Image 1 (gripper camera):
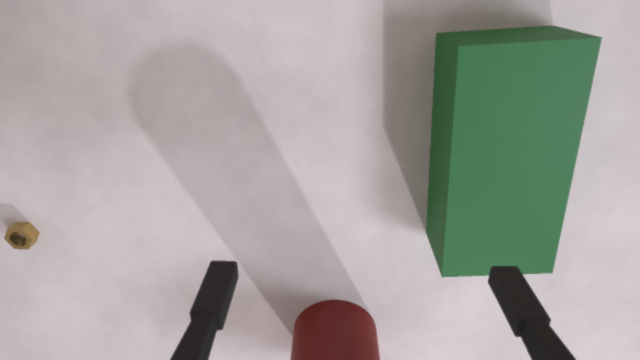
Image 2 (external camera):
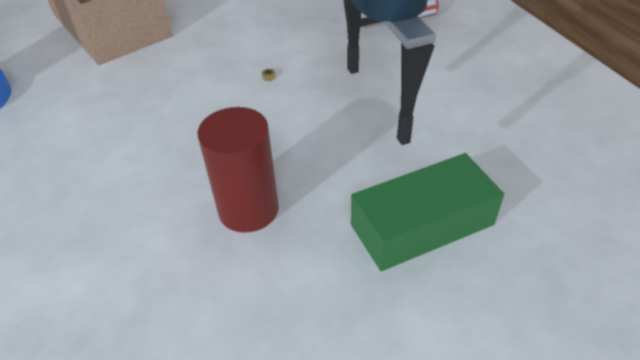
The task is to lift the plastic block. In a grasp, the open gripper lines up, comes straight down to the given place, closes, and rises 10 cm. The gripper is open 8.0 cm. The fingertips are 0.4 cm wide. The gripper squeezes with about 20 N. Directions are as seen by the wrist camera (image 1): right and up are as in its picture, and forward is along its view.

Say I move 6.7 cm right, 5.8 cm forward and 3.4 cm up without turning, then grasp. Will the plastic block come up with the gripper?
Yes.

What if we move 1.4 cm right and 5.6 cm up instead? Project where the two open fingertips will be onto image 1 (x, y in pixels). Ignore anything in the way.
(281, 95) and (532, 98)

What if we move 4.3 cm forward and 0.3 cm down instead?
(257, 255) and (448, 259)

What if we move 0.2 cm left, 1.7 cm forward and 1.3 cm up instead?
(243, 223) and (465, 227)
